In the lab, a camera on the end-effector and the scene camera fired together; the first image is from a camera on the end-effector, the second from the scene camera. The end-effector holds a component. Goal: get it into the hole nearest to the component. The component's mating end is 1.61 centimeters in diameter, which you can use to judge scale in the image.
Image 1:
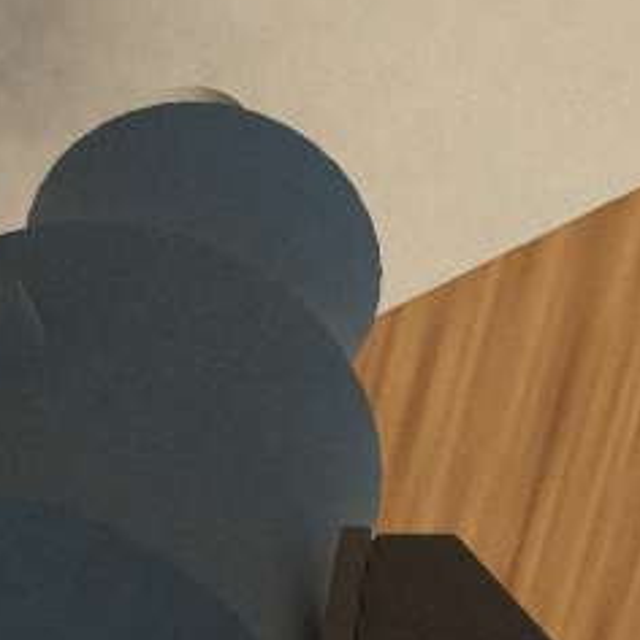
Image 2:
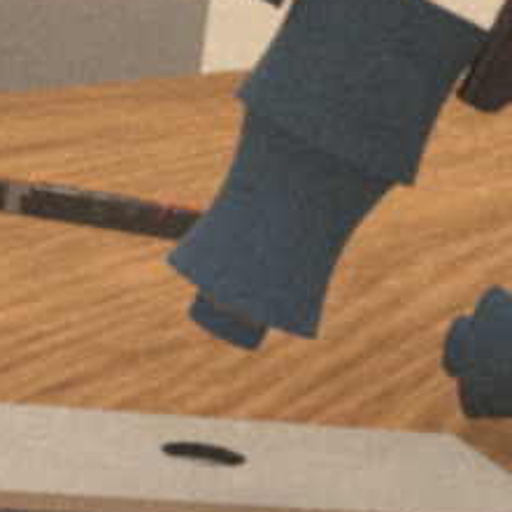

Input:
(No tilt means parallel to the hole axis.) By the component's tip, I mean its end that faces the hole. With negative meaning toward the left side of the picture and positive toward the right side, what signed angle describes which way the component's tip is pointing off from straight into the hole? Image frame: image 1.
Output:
+19°
